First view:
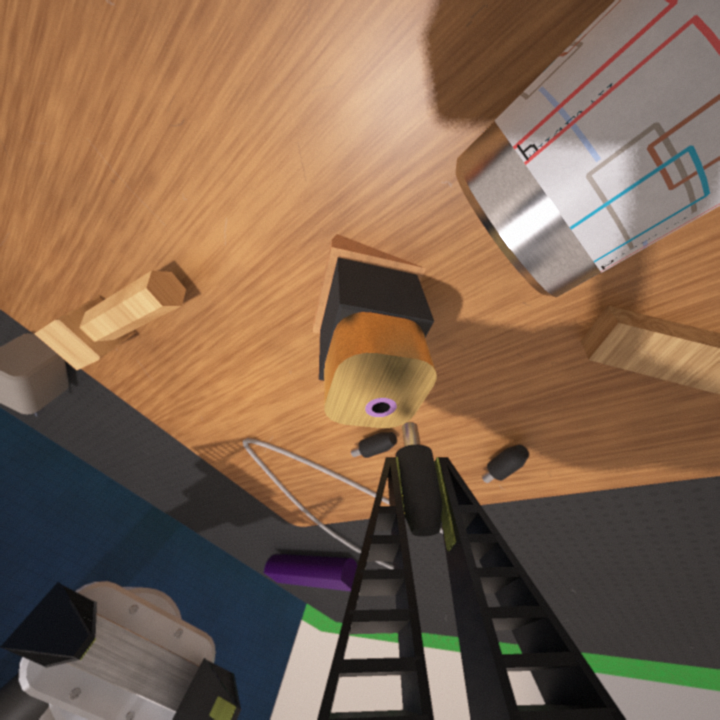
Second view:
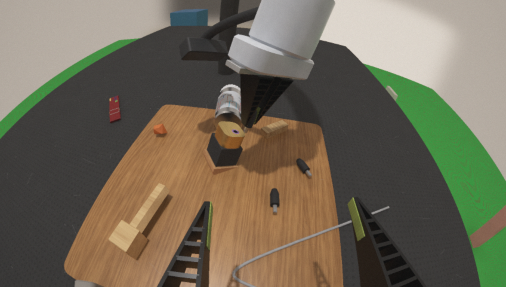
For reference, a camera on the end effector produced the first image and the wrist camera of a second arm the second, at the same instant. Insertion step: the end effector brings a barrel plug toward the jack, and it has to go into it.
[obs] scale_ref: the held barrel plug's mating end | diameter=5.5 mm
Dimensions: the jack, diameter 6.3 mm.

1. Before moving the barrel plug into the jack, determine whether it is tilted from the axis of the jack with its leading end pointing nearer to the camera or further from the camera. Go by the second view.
further
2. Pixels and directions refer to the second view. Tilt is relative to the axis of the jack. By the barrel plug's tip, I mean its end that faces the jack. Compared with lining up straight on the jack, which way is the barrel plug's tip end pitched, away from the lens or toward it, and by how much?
Away from the lens, 2°
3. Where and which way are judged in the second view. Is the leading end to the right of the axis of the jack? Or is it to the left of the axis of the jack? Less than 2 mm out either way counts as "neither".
right
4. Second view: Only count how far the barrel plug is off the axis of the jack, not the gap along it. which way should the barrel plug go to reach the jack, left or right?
left
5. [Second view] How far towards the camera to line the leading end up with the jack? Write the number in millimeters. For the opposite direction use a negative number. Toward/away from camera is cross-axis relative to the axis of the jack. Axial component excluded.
+3.5
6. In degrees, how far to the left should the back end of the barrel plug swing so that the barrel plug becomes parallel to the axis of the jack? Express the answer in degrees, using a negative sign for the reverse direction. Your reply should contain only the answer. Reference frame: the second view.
-2
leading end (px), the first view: x=409, y=424
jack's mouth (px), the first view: x=380, y=407
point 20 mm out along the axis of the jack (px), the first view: x=388, y=464
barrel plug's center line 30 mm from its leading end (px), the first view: x=423, y=516
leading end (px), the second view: x=245, y=132
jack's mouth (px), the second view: x=235, y=131
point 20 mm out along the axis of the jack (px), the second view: x=240, y=118
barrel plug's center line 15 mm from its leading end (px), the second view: x=248, y=122
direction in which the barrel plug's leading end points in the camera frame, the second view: [-0.34, 0.78, 0.53]
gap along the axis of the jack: 2.3 mm
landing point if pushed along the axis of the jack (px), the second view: x=244, y=133
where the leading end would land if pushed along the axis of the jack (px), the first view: x=408, y=419
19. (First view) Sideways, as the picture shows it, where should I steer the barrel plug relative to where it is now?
Further left
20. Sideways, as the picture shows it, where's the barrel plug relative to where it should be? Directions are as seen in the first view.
Too far right
